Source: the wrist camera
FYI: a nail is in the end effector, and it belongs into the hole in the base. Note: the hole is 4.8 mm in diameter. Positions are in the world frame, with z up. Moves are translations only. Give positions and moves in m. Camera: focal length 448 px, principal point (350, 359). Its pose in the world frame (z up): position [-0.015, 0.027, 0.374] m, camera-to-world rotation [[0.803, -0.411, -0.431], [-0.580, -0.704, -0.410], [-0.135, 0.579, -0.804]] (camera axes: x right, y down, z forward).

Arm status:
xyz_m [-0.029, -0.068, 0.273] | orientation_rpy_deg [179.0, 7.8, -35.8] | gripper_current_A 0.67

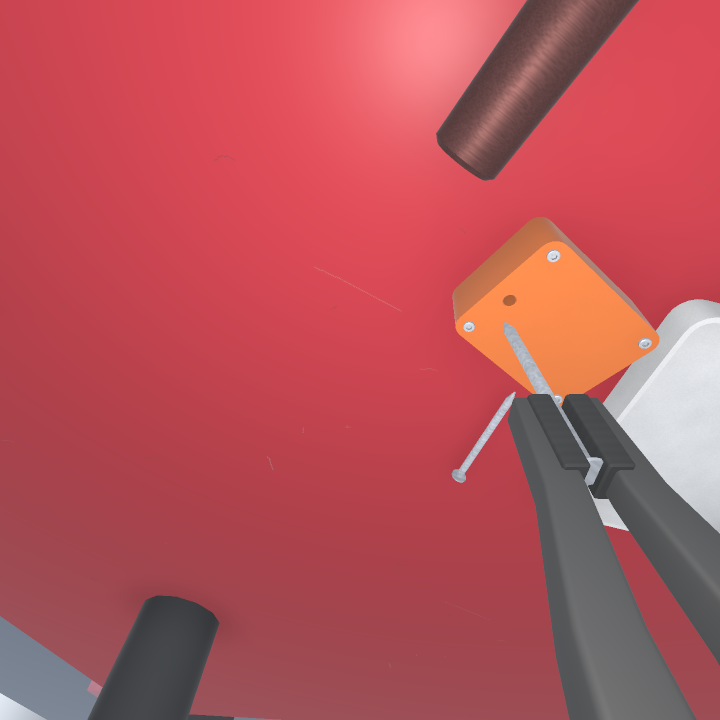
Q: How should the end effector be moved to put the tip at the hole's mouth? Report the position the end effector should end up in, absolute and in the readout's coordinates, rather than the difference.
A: [-0.025, -0.069, 0.258]
